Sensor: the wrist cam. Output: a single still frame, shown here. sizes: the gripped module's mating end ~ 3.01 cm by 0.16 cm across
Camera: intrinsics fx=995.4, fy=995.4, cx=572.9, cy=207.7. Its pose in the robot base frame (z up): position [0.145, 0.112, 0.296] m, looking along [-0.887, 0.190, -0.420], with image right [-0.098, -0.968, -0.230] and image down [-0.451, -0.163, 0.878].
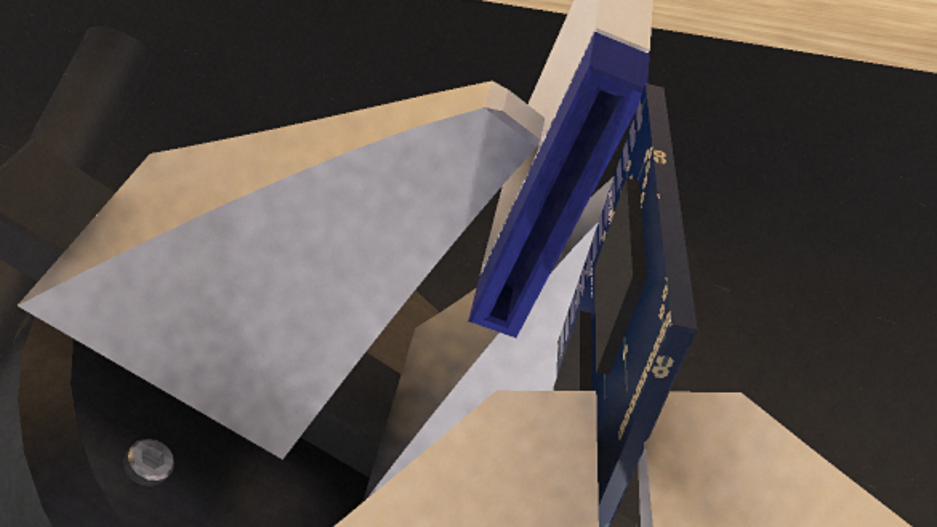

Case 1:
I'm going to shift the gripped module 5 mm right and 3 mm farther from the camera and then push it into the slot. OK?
Not yet. That move goes the wrong way. Tilt the gripped module's tail end 4° left and 3° farther from the camera, pivoting on its leading end. Turn it 7° clockwise, as seen from its tail end. Shift the gripped module 5 mm left and 3 mm farther from the camera. Then push it straight in.

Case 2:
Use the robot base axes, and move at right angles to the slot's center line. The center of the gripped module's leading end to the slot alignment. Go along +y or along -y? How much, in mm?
+y, 6 mm

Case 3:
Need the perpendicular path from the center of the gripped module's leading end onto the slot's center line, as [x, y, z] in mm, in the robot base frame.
[-2.0, 5.7, 2.1]

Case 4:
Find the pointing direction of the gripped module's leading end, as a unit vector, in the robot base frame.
[-0.48, 0.24, -0.85]

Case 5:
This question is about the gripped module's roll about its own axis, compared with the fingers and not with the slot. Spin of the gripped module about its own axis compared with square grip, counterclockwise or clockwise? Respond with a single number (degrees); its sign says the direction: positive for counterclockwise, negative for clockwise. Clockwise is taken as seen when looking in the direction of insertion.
-15
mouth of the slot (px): x=548, y=218
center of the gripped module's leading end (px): x=606, y=224
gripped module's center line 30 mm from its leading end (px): x=613, y=481
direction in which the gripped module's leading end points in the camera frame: [0.01, -0.57, 0.82]
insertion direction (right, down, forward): [0.09, -0.59, 0.80]
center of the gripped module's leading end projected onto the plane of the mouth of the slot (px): x=608, y=200
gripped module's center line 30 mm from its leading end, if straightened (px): x=577, y=490
